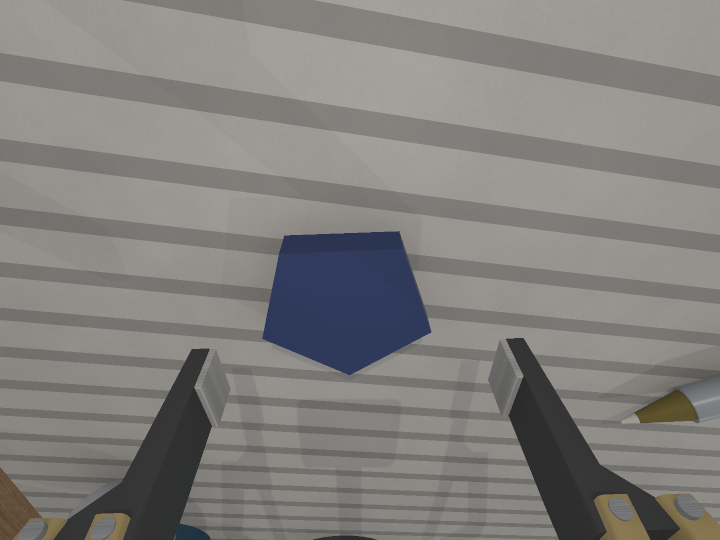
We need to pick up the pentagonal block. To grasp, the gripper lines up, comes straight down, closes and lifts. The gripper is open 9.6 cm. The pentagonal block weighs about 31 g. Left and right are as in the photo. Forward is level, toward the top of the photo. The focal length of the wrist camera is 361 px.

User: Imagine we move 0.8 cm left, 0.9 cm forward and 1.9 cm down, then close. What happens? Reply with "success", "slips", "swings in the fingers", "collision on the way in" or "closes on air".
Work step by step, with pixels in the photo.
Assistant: Open fingertips: (211, 314) and (461, 306)
Their height above the table: 0.8 cm
Way in: clear.
The fingers overlap it by 0.4 cm from their tips.
Width at the pads: 6.6 cm
Once gripped, the pads press on it head-on.
Weight: about 31 g
Center of mass: (345, 304), 0.1 cm horizontally from the middle of where it's gripped
The pads can hold that.
Answer: success

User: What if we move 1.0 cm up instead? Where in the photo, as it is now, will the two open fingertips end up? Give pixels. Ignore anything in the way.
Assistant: (215, 394) and (503, 384)

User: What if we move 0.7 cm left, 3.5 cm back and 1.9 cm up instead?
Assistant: (213, 472) and (471, 462)

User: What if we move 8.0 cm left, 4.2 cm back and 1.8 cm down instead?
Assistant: (79, 400) and (288, 392)

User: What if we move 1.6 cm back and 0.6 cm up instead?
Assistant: (229, 412) and (489, 403)

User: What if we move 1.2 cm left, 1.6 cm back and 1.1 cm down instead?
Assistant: (210, 372) and (446, 364)
